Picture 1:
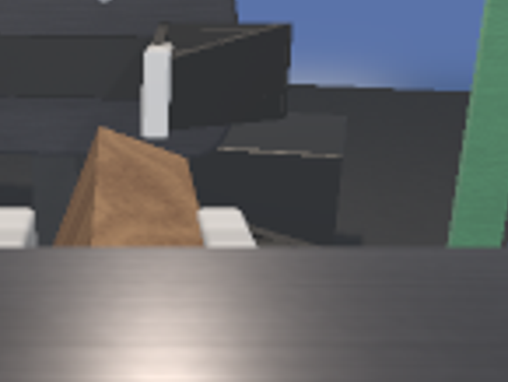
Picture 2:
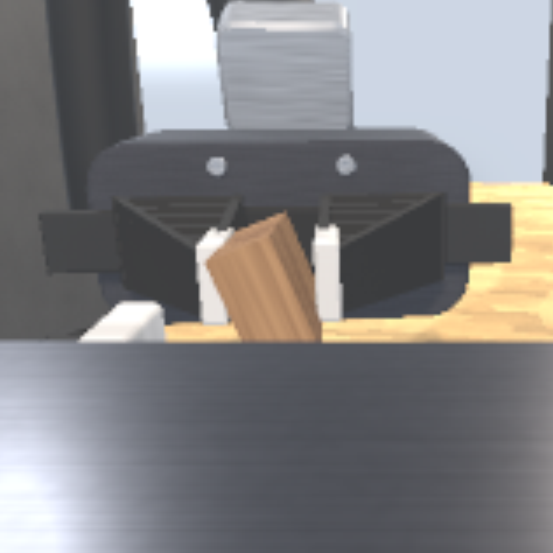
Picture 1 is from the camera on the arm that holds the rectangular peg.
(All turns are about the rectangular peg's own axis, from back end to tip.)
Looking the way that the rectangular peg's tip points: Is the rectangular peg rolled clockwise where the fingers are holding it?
yes
